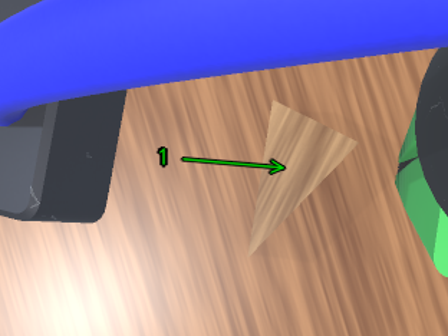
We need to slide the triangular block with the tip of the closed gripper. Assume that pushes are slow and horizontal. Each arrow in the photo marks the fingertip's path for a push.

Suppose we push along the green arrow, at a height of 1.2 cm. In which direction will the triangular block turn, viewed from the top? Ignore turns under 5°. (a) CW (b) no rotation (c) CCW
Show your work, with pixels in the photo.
The push goes from [183, 159] to [282, 167].
In the photo, it goes mostly right.
The center of mass is at [292, 168].
The push's line passes through the center of mass.
Pushing right, through the center of mass, slides it with almost no turn.
Answer: b
